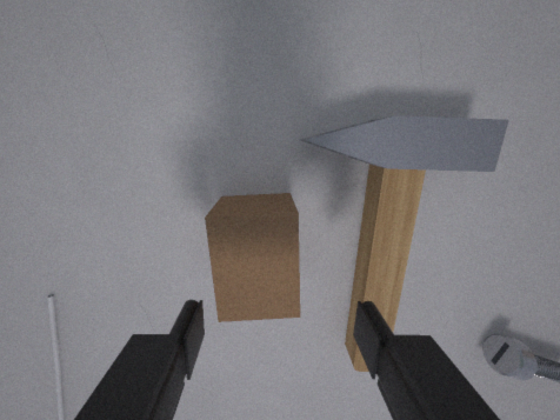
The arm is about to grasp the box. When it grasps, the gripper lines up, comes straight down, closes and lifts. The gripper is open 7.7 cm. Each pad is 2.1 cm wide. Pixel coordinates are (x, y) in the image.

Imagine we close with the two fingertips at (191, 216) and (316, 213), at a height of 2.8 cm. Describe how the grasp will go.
It's held firmly, and lifts cleanly.
